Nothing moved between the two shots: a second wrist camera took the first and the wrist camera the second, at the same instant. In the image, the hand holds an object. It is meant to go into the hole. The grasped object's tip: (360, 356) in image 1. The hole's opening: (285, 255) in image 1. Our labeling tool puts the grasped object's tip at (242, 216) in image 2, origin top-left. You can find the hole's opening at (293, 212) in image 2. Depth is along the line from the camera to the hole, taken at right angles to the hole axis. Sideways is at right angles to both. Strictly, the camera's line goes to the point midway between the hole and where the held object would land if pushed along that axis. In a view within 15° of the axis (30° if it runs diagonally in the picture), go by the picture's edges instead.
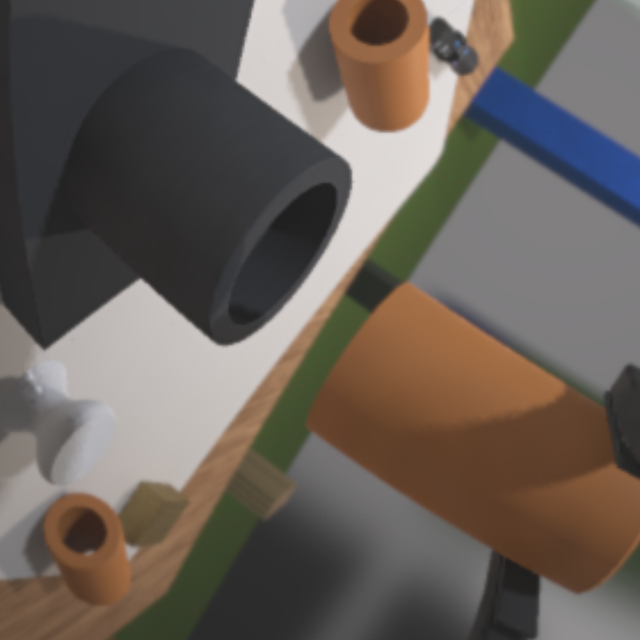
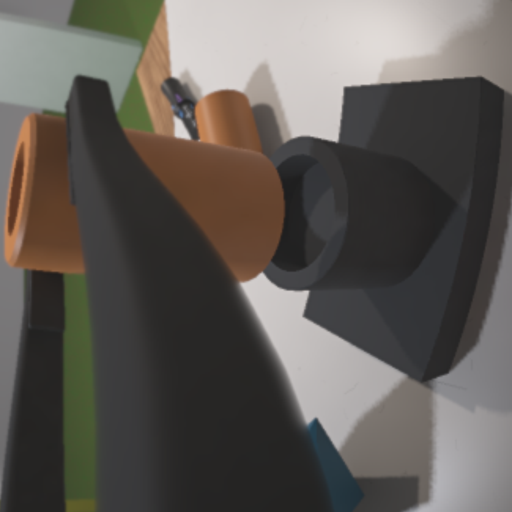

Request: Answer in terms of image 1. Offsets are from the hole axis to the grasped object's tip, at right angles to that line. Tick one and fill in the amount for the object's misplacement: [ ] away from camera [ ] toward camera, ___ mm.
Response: Toward camera, 8 mm

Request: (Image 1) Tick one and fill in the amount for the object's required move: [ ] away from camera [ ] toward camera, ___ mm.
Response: Away from camera, 8 mm
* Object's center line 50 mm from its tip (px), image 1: (575, 493)
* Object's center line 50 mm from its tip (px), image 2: (62, 195)
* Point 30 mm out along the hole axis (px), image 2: (215, 204)
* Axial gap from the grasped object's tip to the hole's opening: 2.7 cm
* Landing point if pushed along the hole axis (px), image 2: (314, 223)
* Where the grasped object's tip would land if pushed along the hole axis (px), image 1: (254, 277)
